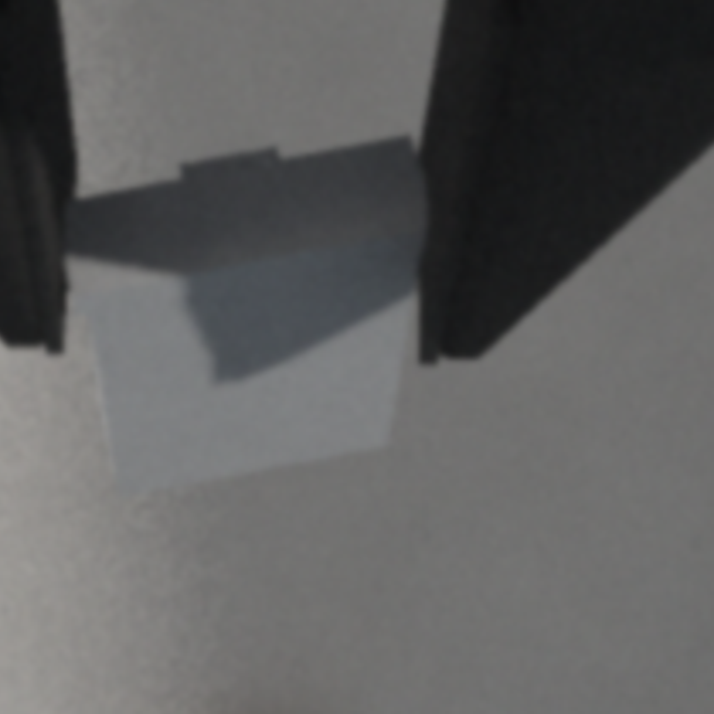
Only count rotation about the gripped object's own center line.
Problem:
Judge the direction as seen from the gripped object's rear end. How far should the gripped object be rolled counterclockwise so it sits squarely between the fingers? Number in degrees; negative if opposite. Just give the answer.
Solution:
-14

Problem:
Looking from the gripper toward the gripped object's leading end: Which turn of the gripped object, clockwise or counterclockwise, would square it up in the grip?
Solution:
clockwise

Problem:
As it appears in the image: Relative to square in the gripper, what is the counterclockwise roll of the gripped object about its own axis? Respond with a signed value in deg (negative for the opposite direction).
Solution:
14
